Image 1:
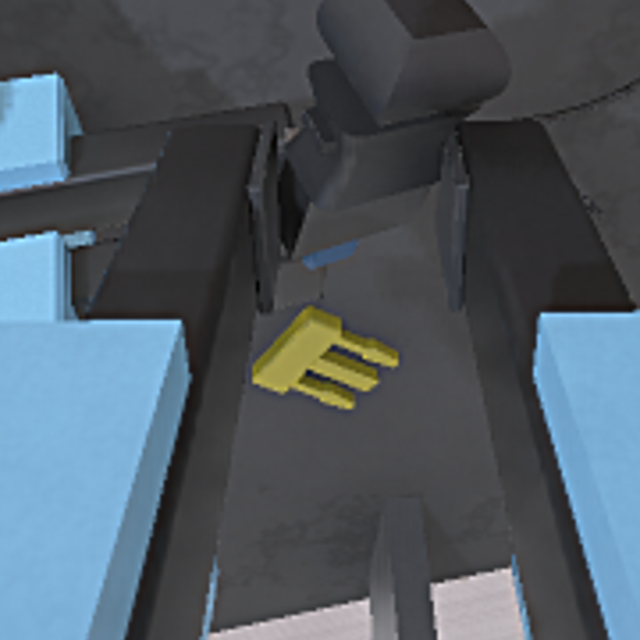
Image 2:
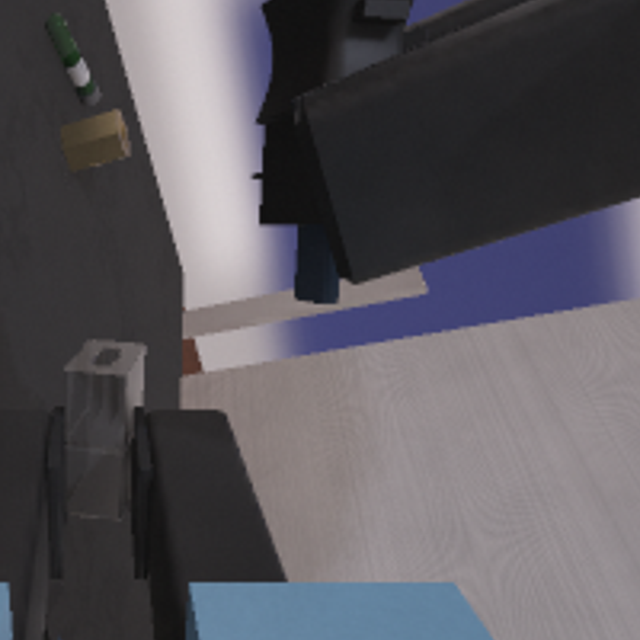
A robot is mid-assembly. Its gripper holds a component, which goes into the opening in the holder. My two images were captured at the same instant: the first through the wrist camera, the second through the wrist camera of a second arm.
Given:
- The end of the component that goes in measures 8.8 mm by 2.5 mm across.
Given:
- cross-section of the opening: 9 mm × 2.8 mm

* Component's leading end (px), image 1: (328,255)
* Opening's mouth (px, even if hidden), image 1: (326,150)
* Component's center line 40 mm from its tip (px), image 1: (403,69)
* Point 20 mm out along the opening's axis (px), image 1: (335,77)
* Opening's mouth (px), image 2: (106,356)
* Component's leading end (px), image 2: (314,301)
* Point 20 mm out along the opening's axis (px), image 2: (110,217)
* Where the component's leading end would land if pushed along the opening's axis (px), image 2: (304,375)
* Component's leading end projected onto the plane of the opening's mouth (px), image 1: (322,288)

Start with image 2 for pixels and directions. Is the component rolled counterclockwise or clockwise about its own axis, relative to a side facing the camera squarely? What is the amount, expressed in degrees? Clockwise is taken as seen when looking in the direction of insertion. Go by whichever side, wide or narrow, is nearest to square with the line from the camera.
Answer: Counterclockwise, 30°

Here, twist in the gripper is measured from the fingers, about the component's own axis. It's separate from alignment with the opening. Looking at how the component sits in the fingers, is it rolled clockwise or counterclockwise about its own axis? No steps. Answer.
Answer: Counterclockwise

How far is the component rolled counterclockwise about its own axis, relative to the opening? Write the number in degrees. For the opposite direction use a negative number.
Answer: 26

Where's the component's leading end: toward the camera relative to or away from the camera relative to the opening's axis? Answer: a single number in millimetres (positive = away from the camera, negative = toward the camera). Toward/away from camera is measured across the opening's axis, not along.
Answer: -2.2

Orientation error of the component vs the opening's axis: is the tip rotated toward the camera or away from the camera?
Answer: Toward
